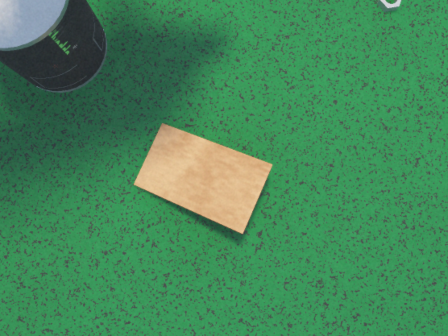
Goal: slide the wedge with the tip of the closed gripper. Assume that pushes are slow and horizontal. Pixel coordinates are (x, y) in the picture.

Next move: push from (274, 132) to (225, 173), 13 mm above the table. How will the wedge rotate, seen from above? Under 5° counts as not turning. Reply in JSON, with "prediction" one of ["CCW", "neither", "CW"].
{"prediction": "neither"}
